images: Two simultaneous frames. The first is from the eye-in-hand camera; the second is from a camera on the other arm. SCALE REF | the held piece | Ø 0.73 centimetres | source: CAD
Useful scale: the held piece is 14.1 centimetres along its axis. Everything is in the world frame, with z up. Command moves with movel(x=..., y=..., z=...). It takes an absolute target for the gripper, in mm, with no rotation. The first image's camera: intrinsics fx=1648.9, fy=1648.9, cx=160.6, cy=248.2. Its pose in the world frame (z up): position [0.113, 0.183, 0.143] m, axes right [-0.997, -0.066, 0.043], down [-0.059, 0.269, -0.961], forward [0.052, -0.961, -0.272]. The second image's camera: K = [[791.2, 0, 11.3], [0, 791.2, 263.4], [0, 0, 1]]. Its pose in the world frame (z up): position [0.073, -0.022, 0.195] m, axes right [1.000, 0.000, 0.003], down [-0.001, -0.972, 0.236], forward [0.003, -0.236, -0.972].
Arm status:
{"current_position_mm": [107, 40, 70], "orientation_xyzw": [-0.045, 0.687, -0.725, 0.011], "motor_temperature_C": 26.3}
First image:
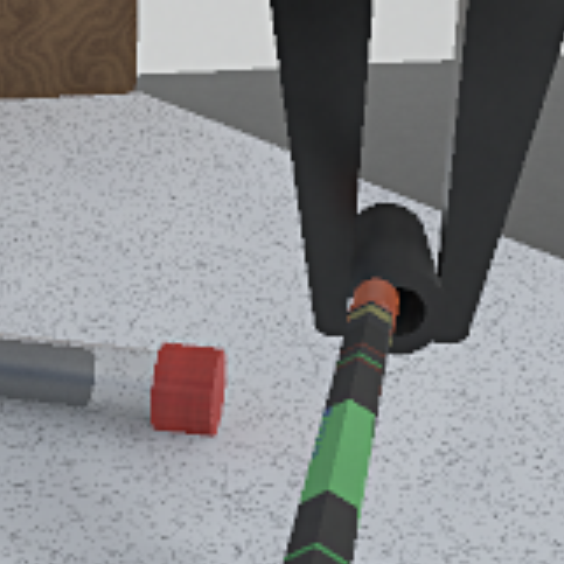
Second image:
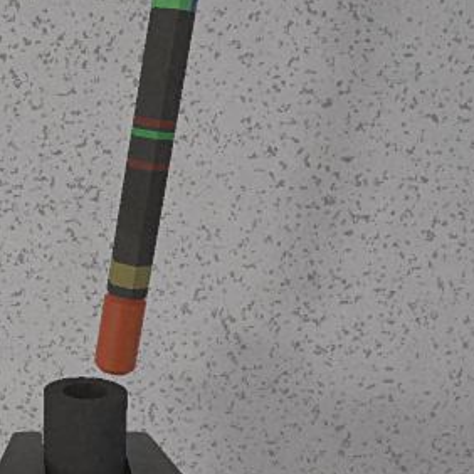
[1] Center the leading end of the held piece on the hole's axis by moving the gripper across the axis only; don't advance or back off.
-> movel(x=102, y=40, z=66)

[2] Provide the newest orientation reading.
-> [-0.045, 0.687, -0.725, 0.011]

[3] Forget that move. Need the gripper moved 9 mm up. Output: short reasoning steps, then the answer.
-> Now at [107, 40, 70]
Move by [0, 0, 9]
x: 107 + 0 = 107
y: 40 + 0 = 40
z: 70 + 9 = 79
Answer: movel(x=107, y=40, z=79)
